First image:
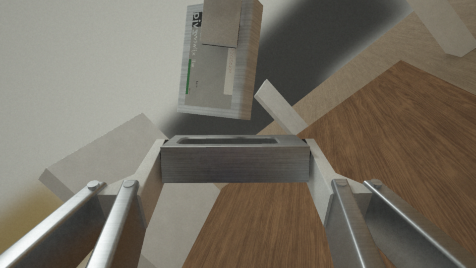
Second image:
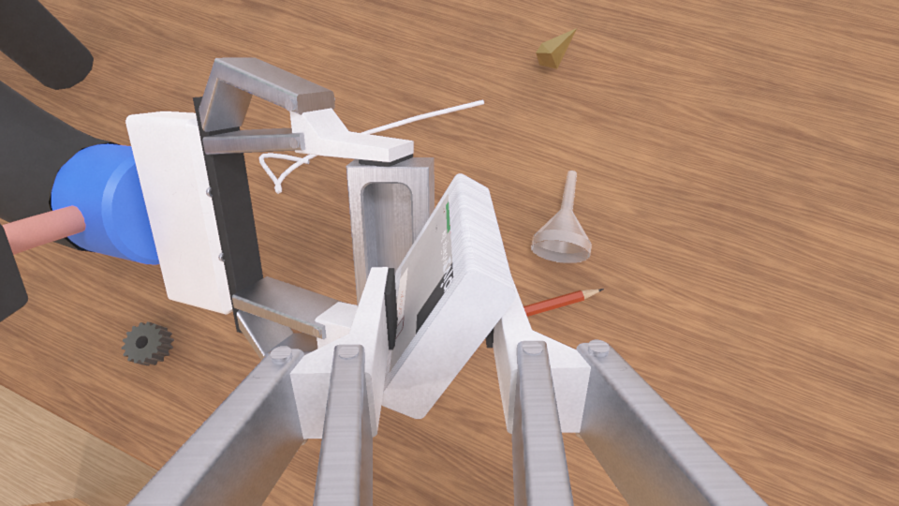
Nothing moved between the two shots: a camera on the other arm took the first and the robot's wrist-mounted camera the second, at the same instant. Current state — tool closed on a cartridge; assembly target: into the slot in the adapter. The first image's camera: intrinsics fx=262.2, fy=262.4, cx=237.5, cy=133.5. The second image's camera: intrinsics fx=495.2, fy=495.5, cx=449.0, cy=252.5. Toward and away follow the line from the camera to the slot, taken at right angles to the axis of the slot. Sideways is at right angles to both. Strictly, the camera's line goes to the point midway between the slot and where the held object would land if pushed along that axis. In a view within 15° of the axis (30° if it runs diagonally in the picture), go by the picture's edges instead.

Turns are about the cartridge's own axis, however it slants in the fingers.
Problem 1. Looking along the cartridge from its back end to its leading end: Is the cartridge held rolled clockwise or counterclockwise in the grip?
clockwise
